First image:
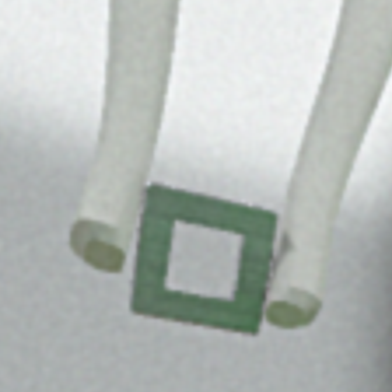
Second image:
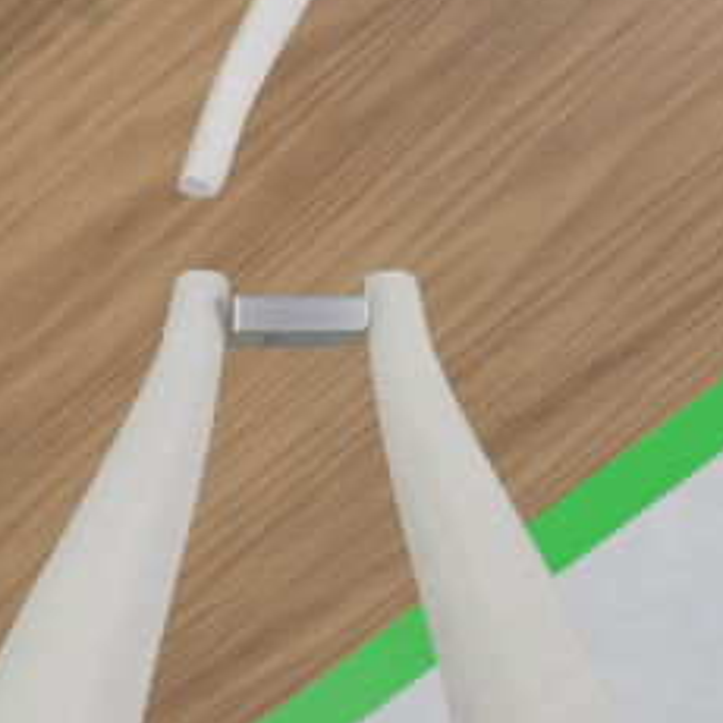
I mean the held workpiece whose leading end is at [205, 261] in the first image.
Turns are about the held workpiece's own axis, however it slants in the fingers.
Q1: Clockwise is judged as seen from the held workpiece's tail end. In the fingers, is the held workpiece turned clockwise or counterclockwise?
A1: Clockwise

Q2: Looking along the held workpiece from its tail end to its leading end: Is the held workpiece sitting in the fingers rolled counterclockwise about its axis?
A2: No
